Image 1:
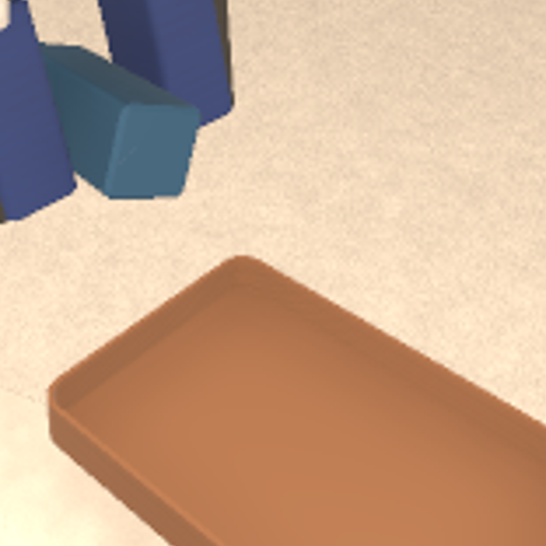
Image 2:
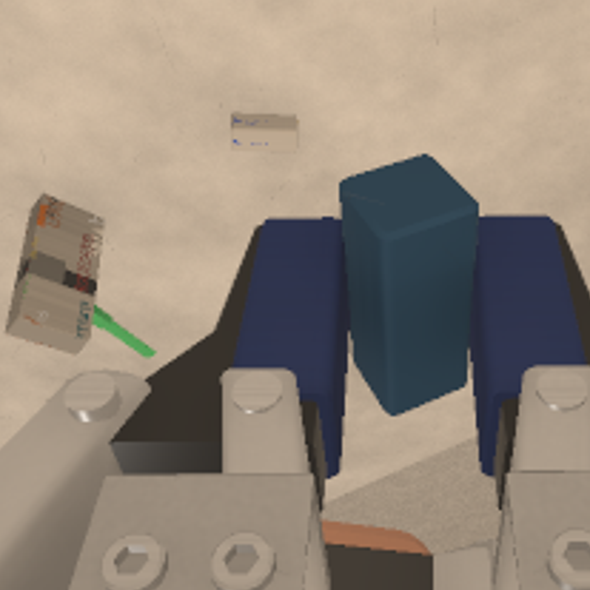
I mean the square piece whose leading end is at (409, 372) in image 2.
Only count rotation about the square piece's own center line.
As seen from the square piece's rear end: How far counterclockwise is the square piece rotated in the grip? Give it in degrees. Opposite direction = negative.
28
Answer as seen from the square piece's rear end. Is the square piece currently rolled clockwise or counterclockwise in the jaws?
counterclockwise
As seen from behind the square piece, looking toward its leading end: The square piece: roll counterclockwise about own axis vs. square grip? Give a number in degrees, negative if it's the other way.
28
